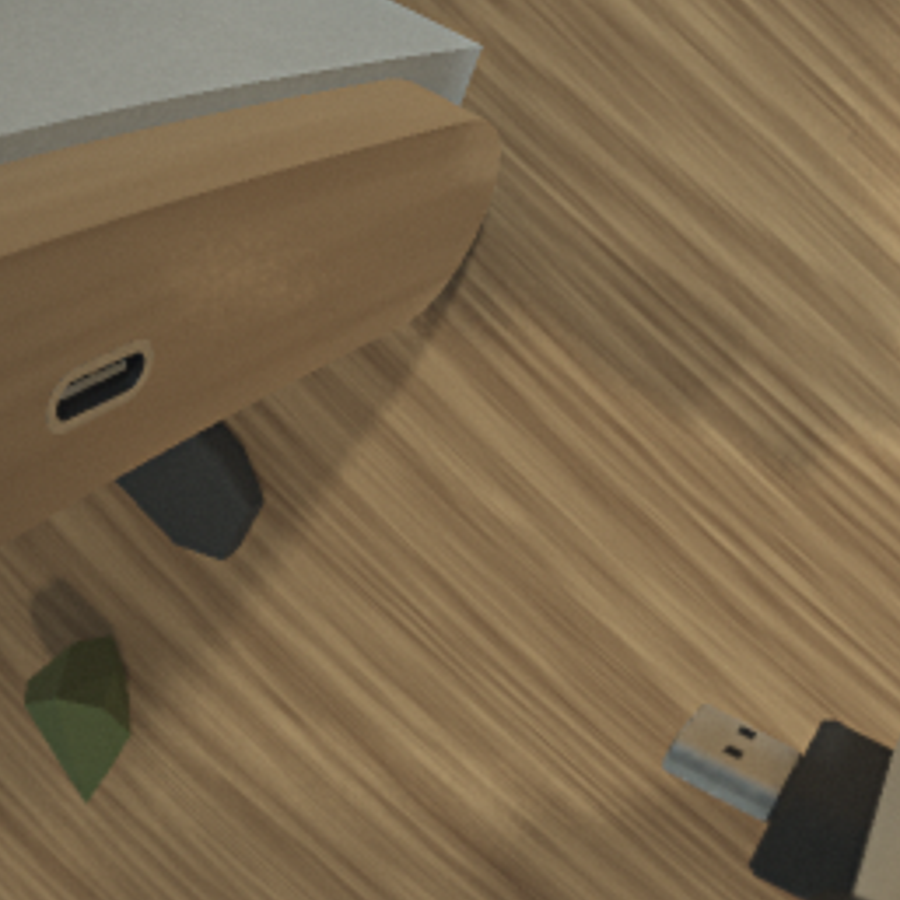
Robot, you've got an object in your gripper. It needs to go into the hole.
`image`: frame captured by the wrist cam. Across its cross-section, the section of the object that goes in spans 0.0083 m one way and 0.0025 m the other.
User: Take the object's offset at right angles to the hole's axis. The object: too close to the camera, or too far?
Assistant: Too far

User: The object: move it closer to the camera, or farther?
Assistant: Closer

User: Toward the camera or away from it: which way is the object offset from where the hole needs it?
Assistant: Away
